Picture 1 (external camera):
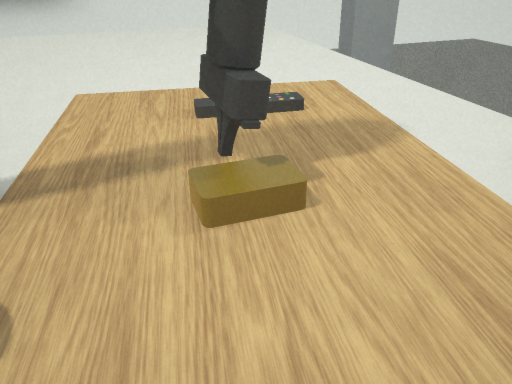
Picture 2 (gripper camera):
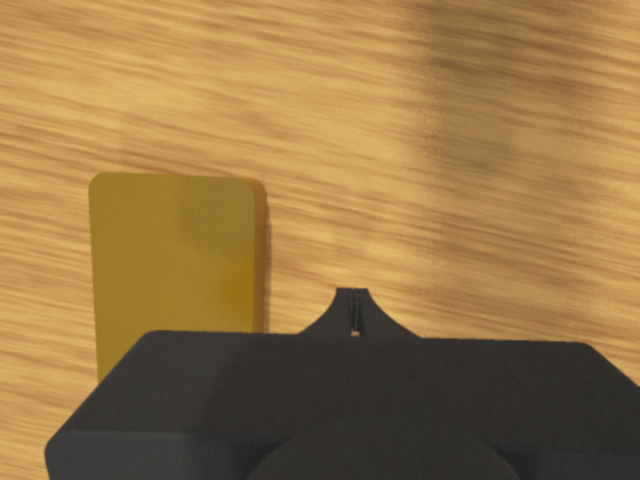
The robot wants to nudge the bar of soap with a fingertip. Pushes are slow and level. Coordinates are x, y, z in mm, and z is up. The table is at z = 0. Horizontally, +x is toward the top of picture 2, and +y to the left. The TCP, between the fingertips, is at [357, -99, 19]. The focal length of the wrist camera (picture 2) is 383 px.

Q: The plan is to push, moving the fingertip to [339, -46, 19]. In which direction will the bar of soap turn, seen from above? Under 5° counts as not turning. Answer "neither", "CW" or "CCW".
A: CW
